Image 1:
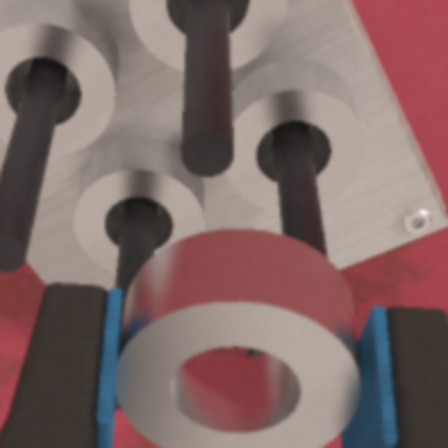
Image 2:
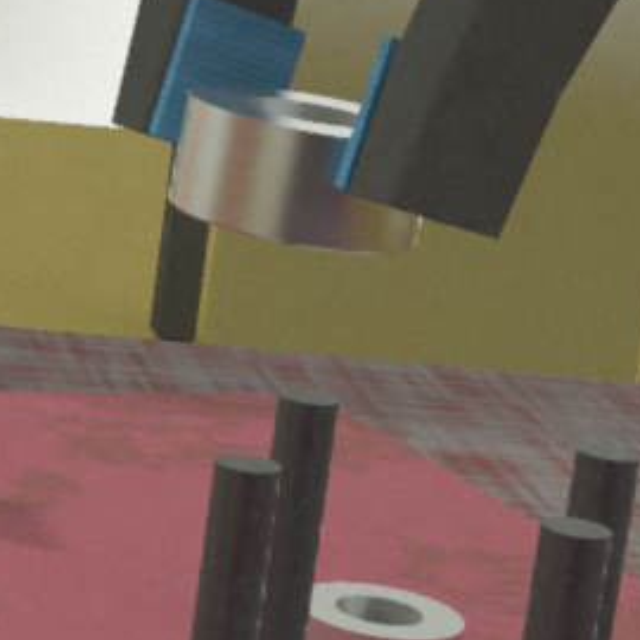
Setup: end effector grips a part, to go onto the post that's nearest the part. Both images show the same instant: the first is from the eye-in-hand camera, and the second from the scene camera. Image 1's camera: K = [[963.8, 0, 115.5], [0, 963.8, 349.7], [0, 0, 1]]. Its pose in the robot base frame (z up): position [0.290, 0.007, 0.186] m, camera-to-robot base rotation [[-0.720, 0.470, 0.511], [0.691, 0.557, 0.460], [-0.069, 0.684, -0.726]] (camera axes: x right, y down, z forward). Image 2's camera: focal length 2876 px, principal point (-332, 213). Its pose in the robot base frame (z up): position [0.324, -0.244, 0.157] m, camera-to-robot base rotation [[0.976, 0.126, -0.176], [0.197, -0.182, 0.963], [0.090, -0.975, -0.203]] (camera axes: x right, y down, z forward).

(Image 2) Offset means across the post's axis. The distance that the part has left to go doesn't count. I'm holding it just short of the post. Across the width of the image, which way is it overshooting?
To the right.

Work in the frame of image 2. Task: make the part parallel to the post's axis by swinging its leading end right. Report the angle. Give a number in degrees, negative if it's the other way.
3.6

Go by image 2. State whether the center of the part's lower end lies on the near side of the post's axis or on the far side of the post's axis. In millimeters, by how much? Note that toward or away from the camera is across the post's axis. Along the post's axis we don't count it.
far side, 7 mm

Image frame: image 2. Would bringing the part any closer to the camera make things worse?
No

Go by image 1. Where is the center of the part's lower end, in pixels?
(238, 315)

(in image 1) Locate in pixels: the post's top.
(207, 154)

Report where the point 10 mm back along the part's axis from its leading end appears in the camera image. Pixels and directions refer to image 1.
(235, 378)

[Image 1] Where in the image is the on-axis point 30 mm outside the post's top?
(207, 301)

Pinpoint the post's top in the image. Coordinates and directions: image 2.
(248, 463)

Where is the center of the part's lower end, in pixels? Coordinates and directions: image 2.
(291, 221)

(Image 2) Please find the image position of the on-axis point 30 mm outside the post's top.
(285, 189)

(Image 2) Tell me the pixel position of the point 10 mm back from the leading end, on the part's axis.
(309, 131)

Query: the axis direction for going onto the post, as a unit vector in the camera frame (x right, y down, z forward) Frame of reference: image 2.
[-0.09, 0.98, 0.20]

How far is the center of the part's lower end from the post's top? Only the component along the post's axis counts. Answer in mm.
25 mm

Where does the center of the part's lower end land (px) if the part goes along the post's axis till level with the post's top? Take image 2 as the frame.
(260, 447)

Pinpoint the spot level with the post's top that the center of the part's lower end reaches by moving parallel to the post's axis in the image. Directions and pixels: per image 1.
(233, 193)

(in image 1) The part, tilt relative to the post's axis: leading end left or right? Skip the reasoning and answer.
right

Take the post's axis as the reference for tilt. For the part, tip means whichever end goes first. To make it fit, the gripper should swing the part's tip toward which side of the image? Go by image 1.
Left

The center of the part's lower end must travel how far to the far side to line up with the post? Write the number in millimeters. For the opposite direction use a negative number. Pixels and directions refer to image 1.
-6

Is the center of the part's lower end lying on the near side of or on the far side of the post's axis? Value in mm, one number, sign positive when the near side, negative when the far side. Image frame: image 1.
-6
